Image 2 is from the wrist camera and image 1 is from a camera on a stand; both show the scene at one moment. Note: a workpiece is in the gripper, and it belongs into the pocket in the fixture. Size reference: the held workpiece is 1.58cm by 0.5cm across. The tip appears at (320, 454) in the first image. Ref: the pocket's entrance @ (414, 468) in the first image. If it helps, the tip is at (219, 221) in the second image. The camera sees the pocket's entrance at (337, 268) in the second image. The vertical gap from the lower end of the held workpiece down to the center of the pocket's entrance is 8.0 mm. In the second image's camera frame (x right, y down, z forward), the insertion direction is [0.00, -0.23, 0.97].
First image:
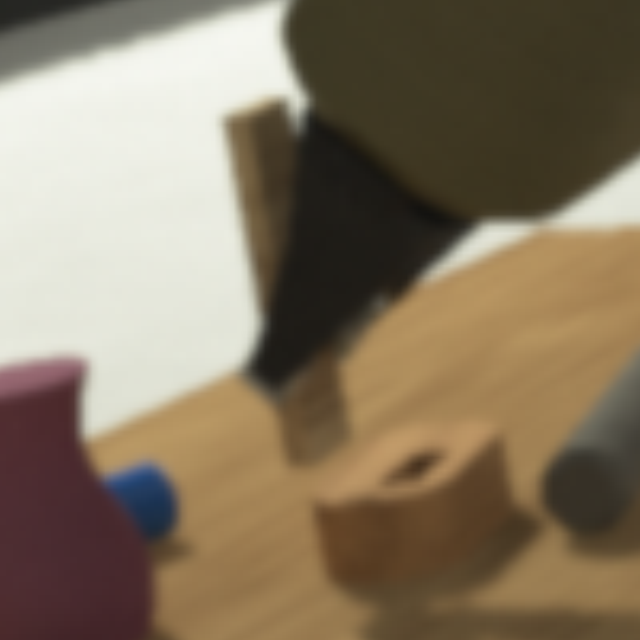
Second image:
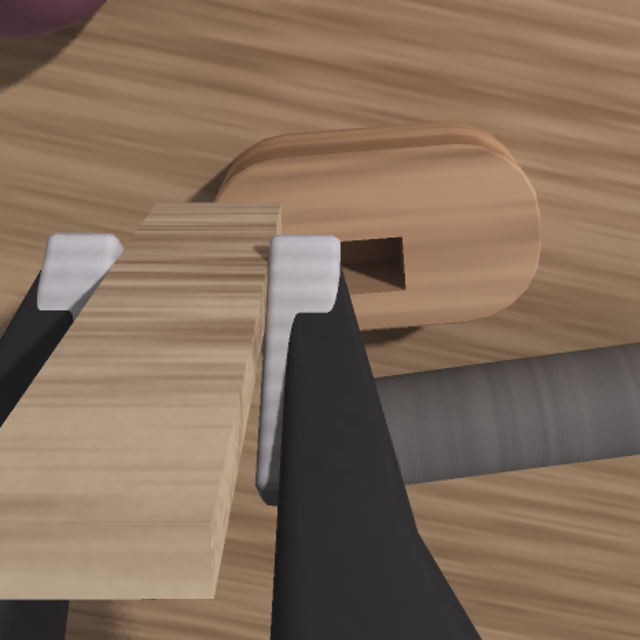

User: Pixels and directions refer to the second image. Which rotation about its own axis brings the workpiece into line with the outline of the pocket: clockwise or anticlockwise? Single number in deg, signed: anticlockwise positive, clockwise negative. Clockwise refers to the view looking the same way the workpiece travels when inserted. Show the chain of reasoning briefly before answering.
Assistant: Across its tip, its midline runs from (157, 221) to (281, 221)
Matched to the pocket, that would run from (157, 226) to (280, 216)
So it's rolled about 5° clockwise
So: 5
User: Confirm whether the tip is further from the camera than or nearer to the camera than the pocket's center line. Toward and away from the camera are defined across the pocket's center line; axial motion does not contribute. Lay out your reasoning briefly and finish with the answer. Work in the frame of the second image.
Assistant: The second image: tip at (219, 221), pocket at (337, 268)
The first image: tip at (320, 454), pocket at (414, 468)
Let g be the gap along the axis, d the offset away from the second image's camera, and s the offset to the right in the second image
s ≈ -16.6 mm
In the second image it looks -5.6 mm out along the axis: 0.38 g + 0.91 d + 0.17 s = -5.6
In the first image it looks 5.4 mm out along the axis: 0.97 g - 0.16 d + 0.2 s = 5.4
Solving: g = 7.9 mm, d = -6.4 mm
So: nearer
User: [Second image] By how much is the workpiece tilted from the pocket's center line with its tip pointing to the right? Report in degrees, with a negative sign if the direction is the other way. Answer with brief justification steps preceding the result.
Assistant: Tip at (219, 221)
50 mm back along its center line: (124, 446)
If it were straight, that would be at (118, 452)
The difference has a component of 4.7 px to the right
At about 14.22 px/mm, that's 4.7 / 14.22 = 0.3 mm
Its rear end leans asin(0.3 / 50) = 0° that way
So: 0
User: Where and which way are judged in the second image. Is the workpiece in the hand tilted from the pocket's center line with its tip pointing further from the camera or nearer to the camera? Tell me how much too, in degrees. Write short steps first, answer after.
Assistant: If it were straight, the workpiece would be seen about 21° from end-on
It's seen about 20° from end-on
Its rear end leans 21 - 20 = 1° nearer to the camera, so its tip points further from the camera
So: 1 degree further
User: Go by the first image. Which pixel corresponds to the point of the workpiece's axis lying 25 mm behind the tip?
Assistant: (294, 314)
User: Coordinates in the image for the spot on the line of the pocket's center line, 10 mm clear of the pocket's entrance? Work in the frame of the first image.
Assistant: (405, 413)
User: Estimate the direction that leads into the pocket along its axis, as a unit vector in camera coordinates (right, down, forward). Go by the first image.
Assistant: [0.15, 0.98, 0.16]
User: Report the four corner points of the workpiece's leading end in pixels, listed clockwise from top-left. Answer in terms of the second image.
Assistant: (156, 202), (281, 202), (281, 240), (158, 240)
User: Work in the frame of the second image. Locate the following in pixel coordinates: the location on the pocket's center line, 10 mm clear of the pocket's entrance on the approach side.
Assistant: (336, 298)
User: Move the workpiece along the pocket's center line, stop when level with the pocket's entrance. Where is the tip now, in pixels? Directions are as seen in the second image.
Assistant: (227, 202)
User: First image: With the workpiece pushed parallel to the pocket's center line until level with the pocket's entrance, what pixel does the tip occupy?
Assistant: (328, 498)
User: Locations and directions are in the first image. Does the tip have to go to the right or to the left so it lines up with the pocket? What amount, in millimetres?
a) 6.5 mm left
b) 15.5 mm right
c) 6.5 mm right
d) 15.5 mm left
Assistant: b
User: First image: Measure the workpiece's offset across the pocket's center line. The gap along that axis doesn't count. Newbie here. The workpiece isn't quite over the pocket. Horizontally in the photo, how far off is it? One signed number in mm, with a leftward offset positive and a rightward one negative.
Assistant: +15.5 mm
